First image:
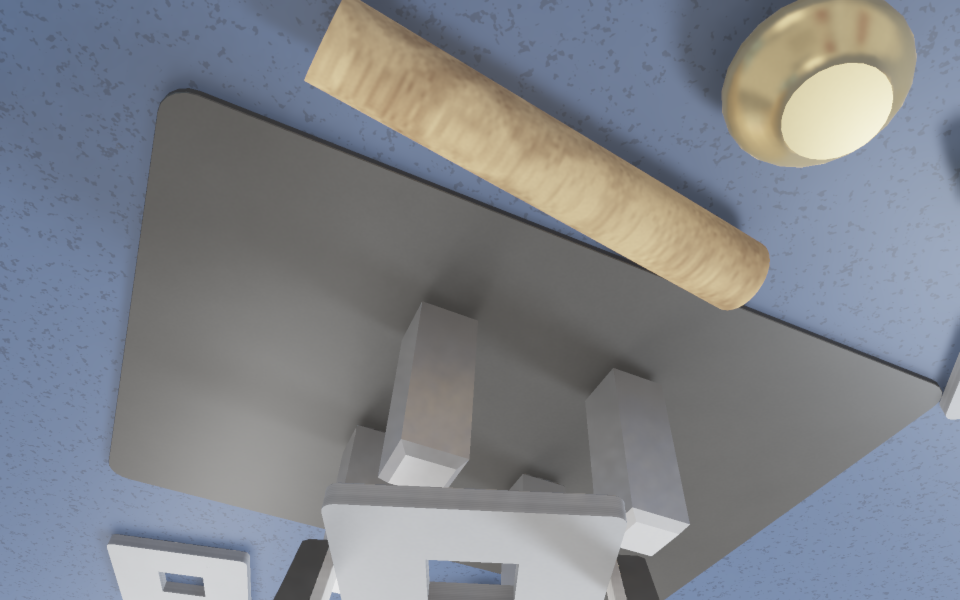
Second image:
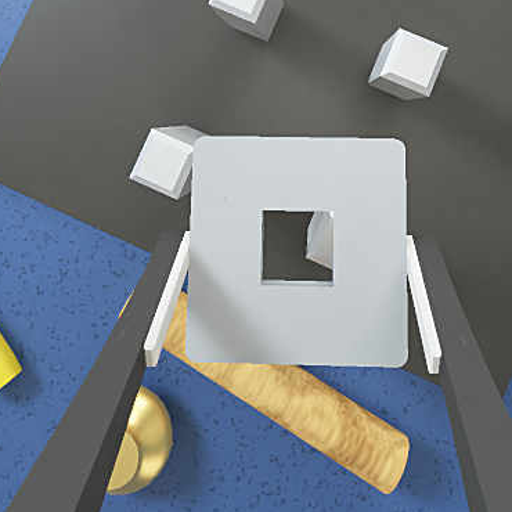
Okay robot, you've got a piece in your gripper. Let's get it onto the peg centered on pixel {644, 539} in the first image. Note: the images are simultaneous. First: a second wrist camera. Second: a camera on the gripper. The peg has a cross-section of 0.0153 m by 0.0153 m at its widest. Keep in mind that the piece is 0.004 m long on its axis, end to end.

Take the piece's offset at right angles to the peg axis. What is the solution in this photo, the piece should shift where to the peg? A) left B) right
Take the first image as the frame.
B
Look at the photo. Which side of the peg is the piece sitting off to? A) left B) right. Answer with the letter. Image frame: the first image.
A
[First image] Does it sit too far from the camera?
No.
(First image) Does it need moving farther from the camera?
Yes.
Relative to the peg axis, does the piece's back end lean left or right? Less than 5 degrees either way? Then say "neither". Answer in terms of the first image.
neither
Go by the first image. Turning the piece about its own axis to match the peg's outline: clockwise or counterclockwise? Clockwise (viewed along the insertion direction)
Clockwise
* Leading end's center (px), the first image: [472, 562]
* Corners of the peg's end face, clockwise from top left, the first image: [610, 544], [636, 521], [679, 534], [651, 556]
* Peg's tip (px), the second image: [162, 164]
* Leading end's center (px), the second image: [298, 244]
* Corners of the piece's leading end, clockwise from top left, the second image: [197, 135], [402, 138], [405, 359], [189, 353]
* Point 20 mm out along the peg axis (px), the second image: [140, 171]
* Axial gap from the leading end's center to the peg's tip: 16.9 mm
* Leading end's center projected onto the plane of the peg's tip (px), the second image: [300, 230]
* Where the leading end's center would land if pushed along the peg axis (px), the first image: [476, 488]
